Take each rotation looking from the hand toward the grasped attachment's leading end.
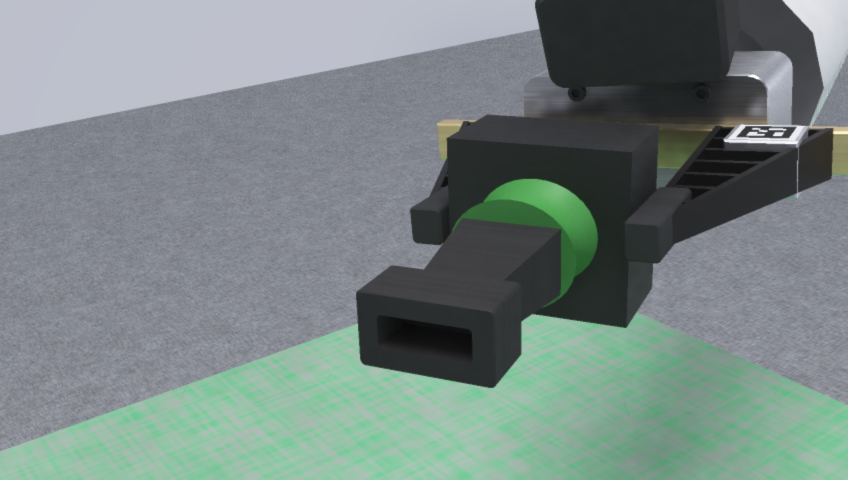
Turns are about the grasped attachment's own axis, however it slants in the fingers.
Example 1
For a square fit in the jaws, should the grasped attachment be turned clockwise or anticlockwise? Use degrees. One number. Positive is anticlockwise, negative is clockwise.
-3.3
